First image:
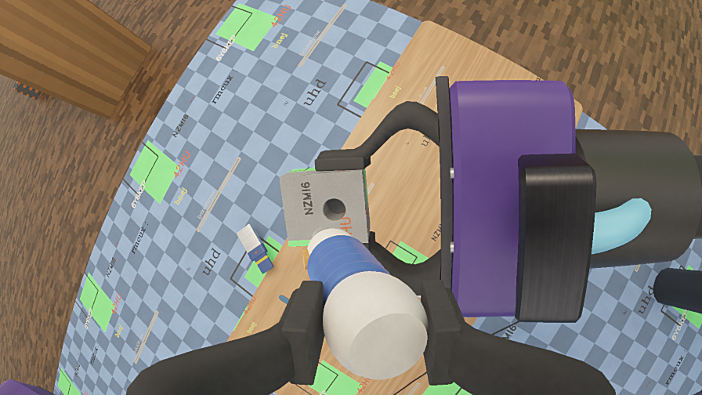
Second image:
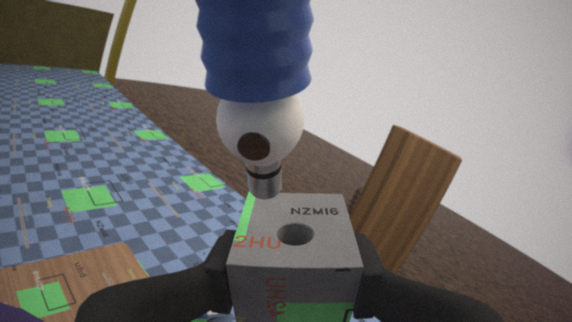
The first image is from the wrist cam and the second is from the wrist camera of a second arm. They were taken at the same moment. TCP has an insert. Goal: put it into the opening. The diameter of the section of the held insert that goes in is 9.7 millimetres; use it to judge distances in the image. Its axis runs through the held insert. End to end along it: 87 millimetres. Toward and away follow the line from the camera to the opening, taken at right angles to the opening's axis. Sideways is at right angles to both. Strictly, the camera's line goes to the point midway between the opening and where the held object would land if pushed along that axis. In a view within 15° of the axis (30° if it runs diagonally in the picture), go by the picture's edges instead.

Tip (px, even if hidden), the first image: x=322, y=237
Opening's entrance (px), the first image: x=334, y=210
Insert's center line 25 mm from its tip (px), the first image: x=333, y=256
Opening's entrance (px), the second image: x=294, y=233
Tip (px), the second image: x=265, y=187
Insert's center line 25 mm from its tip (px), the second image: x=260, y=114
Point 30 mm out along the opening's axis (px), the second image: x=297, y=136
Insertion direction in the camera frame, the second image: [-0.01, 0.93, 0.36]
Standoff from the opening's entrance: 12.8 mm
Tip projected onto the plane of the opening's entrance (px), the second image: x=266, y=223
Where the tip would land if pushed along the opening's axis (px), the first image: x=326, y=228
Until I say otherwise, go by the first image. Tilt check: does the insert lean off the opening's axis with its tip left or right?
Left
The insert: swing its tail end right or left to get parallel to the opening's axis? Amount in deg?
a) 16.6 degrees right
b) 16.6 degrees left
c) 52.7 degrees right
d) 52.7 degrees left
b
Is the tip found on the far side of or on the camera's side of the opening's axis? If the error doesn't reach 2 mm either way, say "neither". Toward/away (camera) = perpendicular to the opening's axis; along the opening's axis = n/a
Far side
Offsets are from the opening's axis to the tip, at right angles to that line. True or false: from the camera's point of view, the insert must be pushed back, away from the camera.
False
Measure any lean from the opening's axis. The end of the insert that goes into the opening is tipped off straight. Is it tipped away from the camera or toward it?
away
